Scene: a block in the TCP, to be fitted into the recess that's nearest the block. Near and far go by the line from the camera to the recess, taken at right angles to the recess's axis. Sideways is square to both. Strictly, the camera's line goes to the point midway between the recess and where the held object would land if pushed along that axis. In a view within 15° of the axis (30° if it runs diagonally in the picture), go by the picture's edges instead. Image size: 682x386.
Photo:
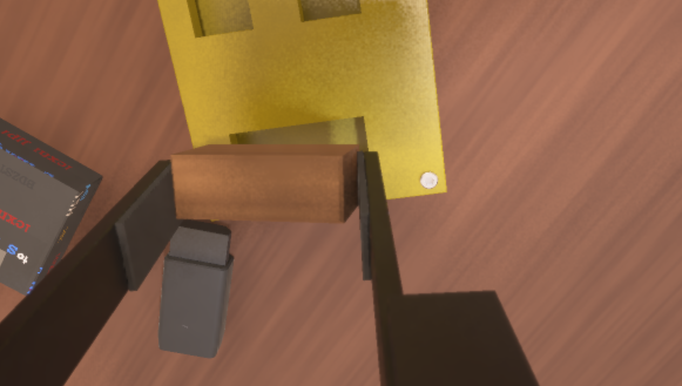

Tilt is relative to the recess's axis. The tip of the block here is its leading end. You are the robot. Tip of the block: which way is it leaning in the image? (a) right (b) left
a
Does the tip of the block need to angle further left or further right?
Further left
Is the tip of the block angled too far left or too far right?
Too far right
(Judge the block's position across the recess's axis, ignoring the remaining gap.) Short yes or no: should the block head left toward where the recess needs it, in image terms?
No
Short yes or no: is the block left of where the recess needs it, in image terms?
Yes
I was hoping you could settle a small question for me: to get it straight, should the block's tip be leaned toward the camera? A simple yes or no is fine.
Yes
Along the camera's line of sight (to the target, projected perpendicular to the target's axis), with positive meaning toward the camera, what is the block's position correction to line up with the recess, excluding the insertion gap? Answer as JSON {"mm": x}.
{"mm": -1}
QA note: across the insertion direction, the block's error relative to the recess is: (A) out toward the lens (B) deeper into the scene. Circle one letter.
A
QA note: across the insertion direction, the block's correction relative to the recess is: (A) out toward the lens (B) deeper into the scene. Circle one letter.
B
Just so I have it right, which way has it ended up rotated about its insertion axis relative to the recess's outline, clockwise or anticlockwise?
Clockwise
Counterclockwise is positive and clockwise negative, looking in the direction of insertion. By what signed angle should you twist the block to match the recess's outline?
+6°
